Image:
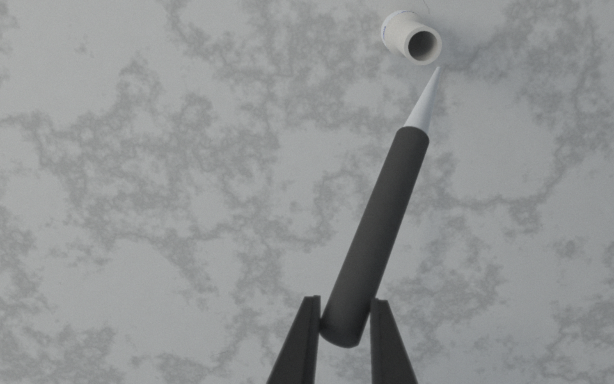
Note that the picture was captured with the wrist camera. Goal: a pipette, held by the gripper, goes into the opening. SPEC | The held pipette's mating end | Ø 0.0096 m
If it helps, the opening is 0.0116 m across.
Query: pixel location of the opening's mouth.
(422, 46)
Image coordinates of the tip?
(439, 68)
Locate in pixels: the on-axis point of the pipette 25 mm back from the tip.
(423, 110)
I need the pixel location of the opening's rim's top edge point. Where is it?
(424, 30)
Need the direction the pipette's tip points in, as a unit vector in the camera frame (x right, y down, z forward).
[0.37, -0.74, 0.55]
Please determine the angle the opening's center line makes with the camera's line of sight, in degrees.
11
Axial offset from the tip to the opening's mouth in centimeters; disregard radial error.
Hard to tell from nearly end-on: probably 0.00 to 2.00 cm. A side view would settle it.
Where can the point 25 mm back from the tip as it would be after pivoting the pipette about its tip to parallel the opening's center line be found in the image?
(452, 78)
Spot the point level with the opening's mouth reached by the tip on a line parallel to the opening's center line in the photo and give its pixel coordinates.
(437, 67)
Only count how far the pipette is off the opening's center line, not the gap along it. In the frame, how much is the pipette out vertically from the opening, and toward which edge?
8.2 mm, toward the bottom edge
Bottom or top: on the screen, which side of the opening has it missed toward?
bottom
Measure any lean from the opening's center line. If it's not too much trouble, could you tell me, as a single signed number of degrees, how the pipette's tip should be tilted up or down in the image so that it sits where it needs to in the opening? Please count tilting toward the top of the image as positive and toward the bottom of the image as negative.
-30°
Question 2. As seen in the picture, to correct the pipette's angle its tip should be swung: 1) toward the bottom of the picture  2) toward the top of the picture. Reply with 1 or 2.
1
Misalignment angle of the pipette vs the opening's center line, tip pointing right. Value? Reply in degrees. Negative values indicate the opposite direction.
19
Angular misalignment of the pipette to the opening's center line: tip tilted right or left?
right
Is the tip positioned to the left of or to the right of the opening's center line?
right
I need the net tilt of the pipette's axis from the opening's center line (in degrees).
36
